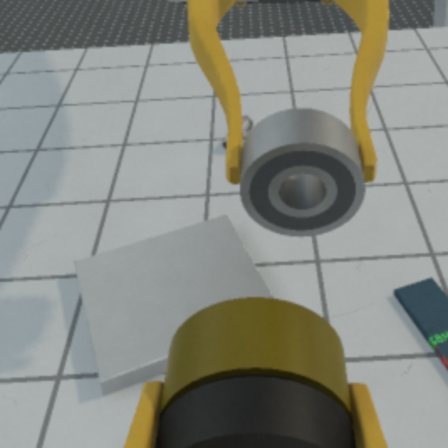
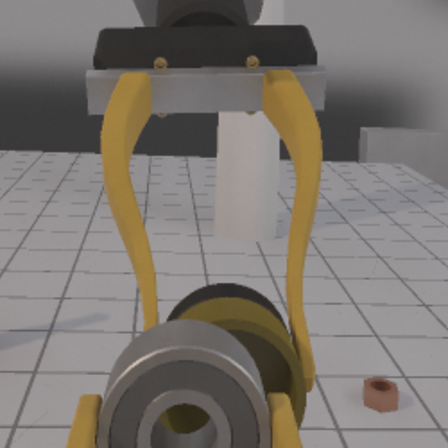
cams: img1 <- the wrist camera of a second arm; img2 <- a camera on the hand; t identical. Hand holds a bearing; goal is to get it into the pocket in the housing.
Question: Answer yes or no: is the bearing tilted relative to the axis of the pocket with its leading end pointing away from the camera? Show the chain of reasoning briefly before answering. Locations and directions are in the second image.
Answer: Leading end at (184, 401)
10 mm back along its center line: (184, 432)
If it were straight, that would be at (184, 435)
The difference has a component of 3.2 px towards the camera
At about 6.99 px/mm, that's 3.2 / 6.99 = 0.5 mm
Its back end leans asin(0.5 / 10) = 3° that way, so its leading end points away from the camera
Answer: Yes
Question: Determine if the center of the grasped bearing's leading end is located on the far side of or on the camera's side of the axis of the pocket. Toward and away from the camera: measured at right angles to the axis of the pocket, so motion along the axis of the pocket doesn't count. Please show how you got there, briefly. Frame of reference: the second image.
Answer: The second image: leading end at (184, 401), pocket at (231, 396)
The first image: leading end at (302, 192), pocket at (256, 358)
Let g be the gap along the axis, d the offset away from the second image's camera, and s the offset to the right in the second image
s ≈ -8.4 mm
In the second image it looks -0.3 mm out along the axis: 0.43 g + 0.9 d + 0.05 s = -0.3
In the first image it looks 30.9 mm out along the axis: 0.8 g - 0.6 d + 0.03 s = 30.9
Solving: g = 28.7 mm, d = -13.6 mm
Answer: Camera's side
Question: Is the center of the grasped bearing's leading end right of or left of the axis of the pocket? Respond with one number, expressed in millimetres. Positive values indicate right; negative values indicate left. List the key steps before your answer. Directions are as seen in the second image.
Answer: Leading end at (184, 401), pocket at (231, 396)
Gap along the axis ≈ 28.7 mm
Pushed straight in, it lands at (184, 331)
Its miss has a component of 41.5 px left
Scale that way ≈ 4.94 px/mm
Offset = 41.5 / 4.94 = 8.4 mm
Answer: -8.4
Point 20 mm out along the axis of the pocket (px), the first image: (257, 270)
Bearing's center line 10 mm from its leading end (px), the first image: (300, 160)
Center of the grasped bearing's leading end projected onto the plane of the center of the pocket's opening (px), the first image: (312, 306)
